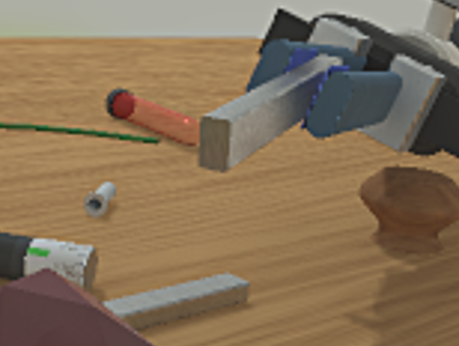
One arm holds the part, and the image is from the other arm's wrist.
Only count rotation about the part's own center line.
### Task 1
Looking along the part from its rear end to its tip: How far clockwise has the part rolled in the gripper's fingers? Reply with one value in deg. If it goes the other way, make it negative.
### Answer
17.9
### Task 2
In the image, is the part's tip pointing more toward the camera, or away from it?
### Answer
Toward
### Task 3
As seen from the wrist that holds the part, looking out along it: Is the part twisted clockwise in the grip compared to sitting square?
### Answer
Yes
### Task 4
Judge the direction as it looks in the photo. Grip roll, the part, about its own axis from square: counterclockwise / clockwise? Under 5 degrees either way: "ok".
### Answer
Counterclockwise
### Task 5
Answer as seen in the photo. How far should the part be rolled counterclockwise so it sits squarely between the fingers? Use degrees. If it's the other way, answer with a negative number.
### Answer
-17.9
